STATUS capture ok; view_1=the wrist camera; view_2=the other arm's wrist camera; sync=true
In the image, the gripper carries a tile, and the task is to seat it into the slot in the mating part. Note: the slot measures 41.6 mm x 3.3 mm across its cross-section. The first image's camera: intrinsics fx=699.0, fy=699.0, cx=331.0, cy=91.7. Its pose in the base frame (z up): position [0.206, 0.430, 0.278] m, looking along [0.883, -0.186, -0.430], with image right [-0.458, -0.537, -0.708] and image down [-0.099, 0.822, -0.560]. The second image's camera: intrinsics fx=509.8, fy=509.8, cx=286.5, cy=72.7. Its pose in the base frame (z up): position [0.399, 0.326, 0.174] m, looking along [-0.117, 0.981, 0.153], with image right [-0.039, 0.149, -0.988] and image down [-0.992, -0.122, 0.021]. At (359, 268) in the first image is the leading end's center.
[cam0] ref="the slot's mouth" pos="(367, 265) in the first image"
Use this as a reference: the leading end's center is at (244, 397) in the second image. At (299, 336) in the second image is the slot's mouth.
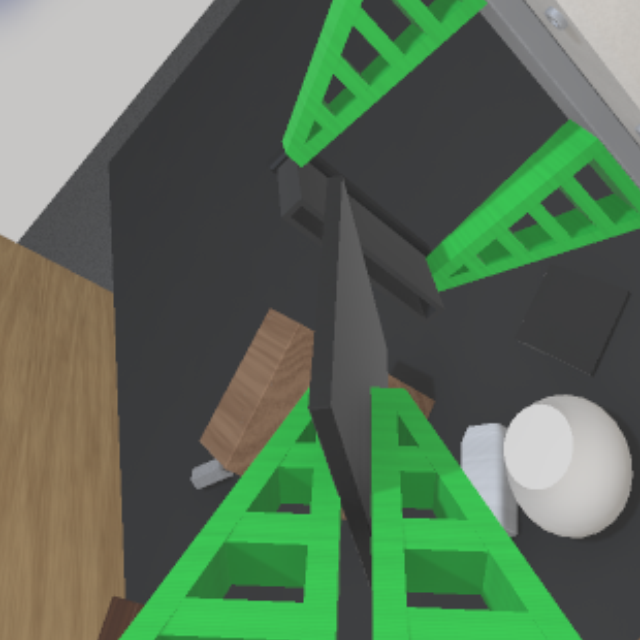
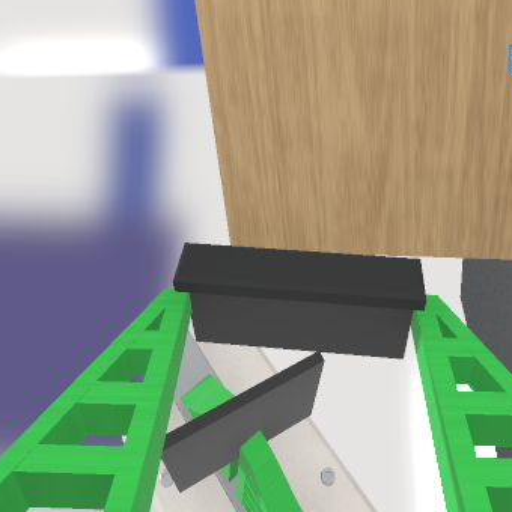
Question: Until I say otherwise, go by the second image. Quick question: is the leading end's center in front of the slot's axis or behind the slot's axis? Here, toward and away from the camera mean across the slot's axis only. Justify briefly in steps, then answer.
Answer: The second image: leading end at (244, 397), slot at (299, 336)
The first image: leading end at (359, 268), slot at (367, 265)
Let g be the gap along the axis, d the offset away from the second image's camera, and s the offset to the right in the second image
s ≈ -12.9 mm
In the second image it looks 12.5 mm out along the axis: 0.49 g - 0.87 d - 0.09 s = 12.5
In the first image it looks 0.1 mm out along the axis: 0.63 g + 0.29 d + 0.72 s = 0.1
Solving: g = 16.6 mm, d = -3.7 mm
=> in front
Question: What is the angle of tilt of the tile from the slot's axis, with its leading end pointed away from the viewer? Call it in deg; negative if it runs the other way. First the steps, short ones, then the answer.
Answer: Leading end at (244, 397)
30 mm back along its center line: (246, 432)
If it were straight, that would be at (251, 454)
The difference has a component of 20.9 px away from the viewer
At about 4.36 px/mm, that's 20.9 / 4.36 = 4.8 mm
Its tail end leans asin(4.8 / 30) = 9° that way, so its leading end points toward the viewer
=> -9
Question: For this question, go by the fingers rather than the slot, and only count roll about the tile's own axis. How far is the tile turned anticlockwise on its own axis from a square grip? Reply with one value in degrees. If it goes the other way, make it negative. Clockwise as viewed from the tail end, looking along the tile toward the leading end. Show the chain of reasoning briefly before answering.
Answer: Across its leading end, its midline runs from (156, 446) to (322, 355)
Square in the fingers, that would run from (164, 467) to (311, 339)
So it's rolled about 12° anticlockwise
=> 12
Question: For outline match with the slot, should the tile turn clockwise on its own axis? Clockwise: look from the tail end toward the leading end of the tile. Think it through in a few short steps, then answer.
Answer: Across its leading end, its midline runs from (156, 446) to (322, 355)
Matched to the slot, that would run from (156, 387) to (333, 409)
So it's rolled about 32° clockwise
=> no
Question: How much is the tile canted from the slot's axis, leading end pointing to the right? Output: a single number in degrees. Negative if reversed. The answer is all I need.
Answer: 2
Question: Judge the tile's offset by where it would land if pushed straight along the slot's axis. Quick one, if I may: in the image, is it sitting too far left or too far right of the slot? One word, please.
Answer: left
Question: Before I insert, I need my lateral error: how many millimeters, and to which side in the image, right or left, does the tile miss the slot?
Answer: 12.9 mm, left
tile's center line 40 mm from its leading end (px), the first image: (356, 476)
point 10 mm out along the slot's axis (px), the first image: (375, 297)
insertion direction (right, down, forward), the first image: [-0.11, -0.40, 0.91]
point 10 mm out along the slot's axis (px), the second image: (299, 360)
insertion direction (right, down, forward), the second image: [-0.02, -0.84, -0.55]
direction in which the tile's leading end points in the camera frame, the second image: [0.04, -0.74, -0.67]
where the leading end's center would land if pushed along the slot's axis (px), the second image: (239, 359)
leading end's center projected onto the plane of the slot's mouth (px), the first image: (346, 216)
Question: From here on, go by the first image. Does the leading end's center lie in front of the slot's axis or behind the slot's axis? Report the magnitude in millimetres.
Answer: in front, 13.3 mm
